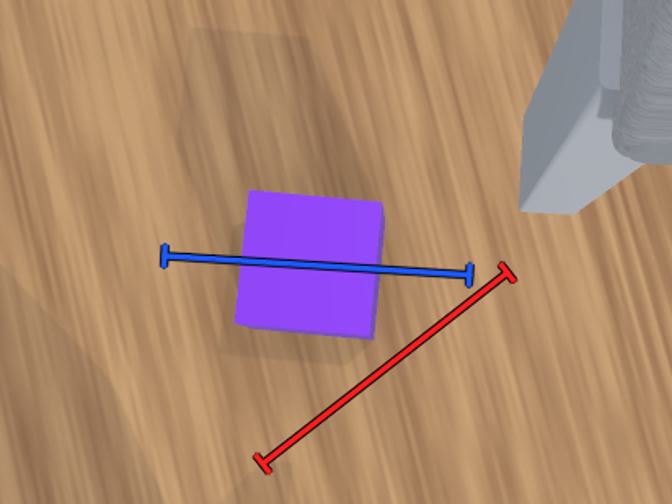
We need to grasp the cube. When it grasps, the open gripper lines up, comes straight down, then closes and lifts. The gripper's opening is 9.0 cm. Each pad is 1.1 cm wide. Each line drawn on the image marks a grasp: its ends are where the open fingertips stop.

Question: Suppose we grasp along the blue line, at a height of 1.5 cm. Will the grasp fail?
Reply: No
